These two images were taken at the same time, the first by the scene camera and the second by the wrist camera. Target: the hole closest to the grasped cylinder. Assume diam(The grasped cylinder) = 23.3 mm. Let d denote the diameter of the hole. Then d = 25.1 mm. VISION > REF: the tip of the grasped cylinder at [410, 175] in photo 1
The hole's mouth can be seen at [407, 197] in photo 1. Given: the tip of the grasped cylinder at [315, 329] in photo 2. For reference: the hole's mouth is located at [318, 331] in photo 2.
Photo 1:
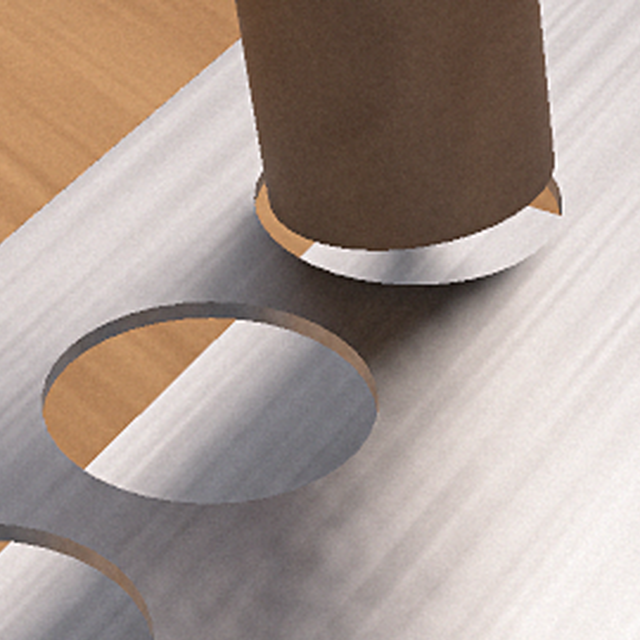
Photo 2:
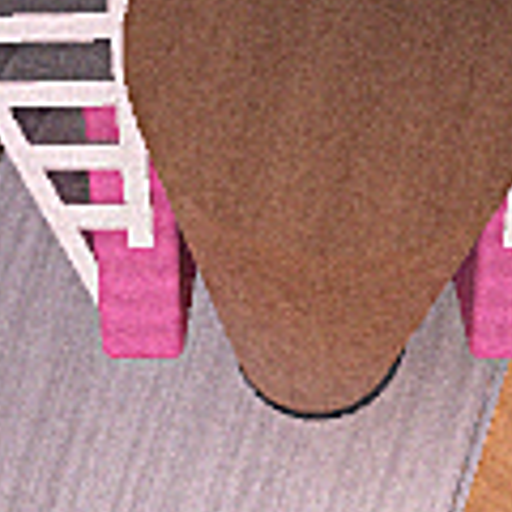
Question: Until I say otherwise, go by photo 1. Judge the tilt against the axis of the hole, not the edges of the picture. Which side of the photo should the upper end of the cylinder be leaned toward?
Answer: The right.

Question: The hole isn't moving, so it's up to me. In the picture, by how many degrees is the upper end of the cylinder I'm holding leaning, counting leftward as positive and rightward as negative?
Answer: 9.6°

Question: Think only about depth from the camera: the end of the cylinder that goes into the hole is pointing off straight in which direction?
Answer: Toward the camera

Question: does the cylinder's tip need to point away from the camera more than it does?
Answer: yes
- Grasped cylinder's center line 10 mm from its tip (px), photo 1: [395, 65]
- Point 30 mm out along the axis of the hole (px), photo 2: [278, 293]
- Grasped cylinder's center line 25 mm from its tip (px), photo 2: [317, 301]
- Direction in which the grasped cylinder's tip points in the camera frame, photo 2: [0.00, 0.12, 0.99]
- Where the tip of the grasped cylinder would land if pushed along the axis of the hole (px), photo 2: [317, 331]
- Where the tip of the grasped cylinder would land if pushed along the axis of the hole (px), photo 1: [408, 198]

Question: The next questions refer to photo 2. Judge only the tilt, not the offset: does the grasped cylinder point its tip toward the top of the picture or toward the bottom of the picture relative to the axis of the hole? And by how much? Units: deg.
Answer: 1.4 deg up
